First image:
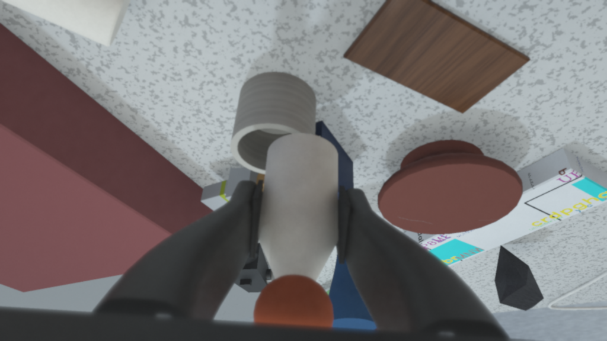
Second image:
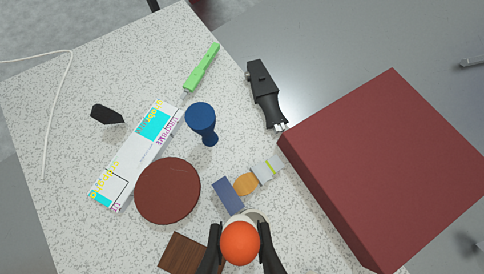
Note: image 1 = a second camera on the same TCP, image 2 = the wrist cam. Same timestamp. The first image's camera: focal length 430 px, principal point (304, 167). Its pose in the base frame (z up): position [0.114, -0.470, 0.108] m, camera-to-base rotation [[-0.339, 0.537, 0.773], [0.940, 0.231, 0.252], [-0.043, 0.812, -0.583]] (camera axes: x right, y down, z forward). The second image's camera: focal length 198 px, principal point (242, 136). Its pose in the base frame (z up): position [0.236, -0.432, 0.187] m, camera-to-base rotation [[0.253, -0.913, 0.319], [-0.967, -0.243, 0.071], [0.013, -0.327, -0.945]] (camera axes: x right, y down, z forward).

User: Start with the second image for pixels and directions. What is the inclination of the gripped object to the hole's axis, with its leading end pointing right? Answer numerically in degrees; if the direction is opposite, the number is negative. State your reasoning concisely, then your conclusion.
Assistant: Leading end at (239, 230)
50 mm back along its center line: (240, 241)
If it were straight, that would be at (240, 241)
The difference has a component of 0.0 px left
At about 1.97 px/mm, that's 0.0 / 1.97 = 0.0 mm
Its back end leans asin(0.0 / 50) = 0° that way
Answer: 0
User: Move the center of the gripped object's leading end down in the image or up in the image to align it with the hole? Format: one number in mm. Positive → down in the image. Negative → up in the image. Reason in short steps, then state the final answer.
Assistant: Leading end at (239, 230), hole at (252, 228)
Gap along the axis ≈ 1.3 mm
Pushed straight in, it lands at (239, 230)
Its miss has a component of 2.0 px down in the image
Scale that way ≈ 1.46 px/mm
Offset = 2.0 / 1.46 = 1.4 mm
Answer: -1.4
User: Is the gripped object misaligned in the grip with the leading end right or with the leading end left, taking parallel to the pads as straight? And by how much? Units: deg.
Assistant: 0°
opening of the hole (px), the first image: (272, 151)
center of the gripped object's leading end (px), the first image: (302, 154)
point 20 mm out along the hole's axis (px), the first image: (266, 204)
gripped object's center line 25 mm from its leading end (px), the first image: (298, 223)
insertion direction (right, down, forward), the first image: [0.04, -0.81, 0.58]
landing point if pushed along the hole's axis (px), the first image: (302, 151)
